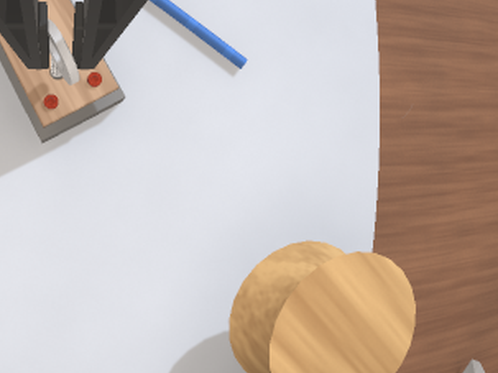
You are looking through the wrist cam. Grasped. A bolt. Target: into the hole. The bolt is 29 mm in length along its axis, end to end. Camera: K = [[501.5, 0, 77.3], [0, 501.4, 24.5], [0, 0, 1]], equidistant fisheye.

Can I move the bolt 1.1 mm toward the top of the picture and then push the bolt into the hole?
Yes. It's already straight, so go ahead.

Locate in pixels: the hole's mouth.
[57, 71]

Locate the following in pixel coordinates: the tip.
[57, 70]

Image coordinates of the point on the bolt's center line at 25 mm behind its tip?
[59, 46]

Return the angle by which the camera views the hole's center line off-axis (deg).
13.6 degrees

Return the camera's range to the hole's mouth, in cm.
15.2 cm

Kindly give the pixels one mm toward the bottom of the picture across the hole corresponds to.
3.2

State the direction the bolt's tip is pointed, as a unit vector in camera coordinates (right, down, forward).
[-0.06, 0.32, 0.94]

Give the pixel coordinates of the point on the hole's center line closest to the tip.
[57, 67]

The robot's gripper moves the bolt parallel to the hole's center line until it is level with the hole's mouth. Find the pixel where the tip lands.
[57, 75]

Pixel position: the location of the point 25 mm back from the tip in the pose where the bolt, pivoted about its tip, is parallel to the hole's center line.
[57, 46]
